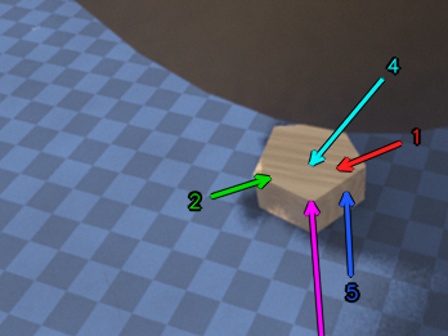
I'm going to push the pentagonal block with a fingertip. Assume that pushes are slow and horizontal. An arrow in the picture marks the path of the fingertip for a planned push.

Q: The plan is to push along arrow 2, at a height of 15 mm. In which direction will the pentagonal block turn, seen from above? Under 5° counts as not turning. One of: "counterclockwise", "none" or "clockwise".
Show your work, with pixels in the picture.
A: The push goes from (212, 196) to (268, 178).
In the picture, it goes mostly right.
The center of mass is at (310, 173). Projected to the push's height, it's at (309, 164).
The push's line passes through the center of mass.
Pushing right, through the center of mass, slides it with almost no turn.
Answer: none
